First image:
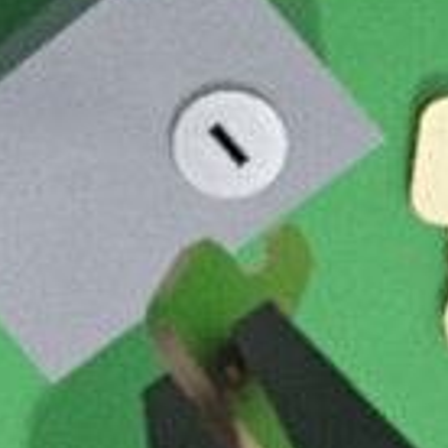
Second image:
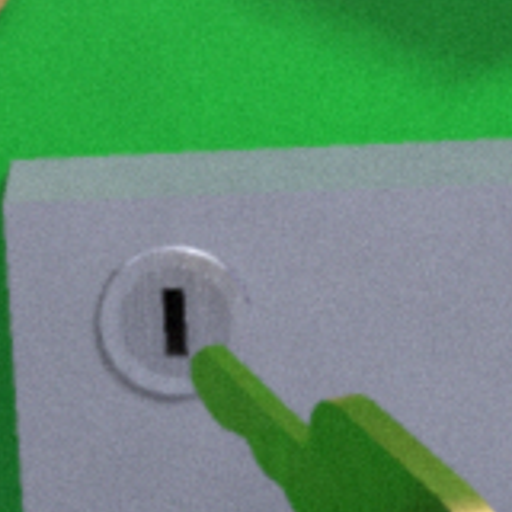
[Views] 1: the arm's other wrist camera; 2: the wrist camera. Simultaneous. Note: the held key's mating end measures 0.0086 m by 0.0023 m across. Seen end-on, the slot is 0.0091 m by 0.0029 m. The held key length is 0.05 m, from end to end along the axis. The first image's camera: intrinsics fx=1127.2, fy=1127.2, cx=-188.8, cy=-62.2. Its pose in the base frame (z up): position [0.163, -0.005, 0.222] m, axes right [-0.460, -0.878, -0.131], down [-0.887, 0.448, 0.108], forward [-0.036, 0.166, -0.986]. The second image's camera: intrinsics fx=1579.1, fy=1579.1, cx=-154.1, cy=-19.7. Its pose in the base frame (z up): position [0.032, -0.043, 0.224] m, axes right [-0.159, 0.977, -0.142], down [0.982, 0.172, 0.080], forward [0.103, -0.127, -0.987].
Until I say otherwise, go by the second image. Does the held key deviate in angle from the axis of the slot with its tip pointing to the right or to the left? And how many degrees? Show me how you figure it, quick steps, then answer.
Tip at (199, 367)
20 mm back along its center line: (294, 464)
If it were straight, that would be at (215, 434)
The difference has a component of 70.2 px to the right
At about 10.48 px/mm, that's 70.2 / 10.48 = 6.7 mm
Its tail end leans asin(6.7 / 20) = 20° that way, so its tip points to the left
Answer: left, 20°
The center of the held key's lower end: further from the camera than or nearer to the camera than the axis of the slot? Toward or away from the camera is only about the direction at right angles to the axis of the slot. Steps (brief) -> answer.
The second image: tip at (199, 367), slot at (174, 322)
The first image: tip at (292, 232), slot at (228, 144)
Let g be the gap along the axis, d the offset away from the second image's camera, and s the offset to the right in the second image
s ≈ 1.6 mm
In the second image it looks 5.2 mm out along the axis: 0.29 g + 0.96 d - 0.01 s = 5.2
In the first image it looks 15.2 mm out along the axis: 0.35 g - 0.92 d + 0.18 s = 15.2
Solving: g = 31.7 mm, d = -4.1 mm
Answer: nearer
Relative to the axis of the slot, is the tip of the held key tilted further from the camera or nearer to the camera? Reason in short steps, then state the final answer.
Tip at (199, 367)
20 mm back along its center line: (294, 464)
If it were straight, that would be at (215, 434)
The difference has a component of 51.0 px further from the camera
At about 10.11 px/mm, that's 51.0 / 10.11 = 5.0 mm
Its tail end leans asin(5.0 / 20) = 14° that way, so its tip points nearer to the camera
Answer: nearer
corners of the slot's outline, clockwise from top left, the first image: (205, 130), (218, 120), (252, 159), (239, 169)
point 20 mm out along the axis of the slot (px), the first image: (258, 181)
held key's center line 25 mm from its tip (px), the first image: (260, 309)
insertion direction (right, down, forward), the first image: [0.13, -0.11, 0.99]
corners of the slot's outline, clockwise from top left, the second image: (161, 288), (184, 287), (188, 356), (165, 357)
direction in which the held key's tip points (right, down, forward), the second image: [-0.25, -0.24, 0.94]
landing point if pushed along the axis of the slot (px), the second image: (180, 288)
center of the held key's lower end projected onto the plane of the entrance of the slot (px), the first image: (240, 167)
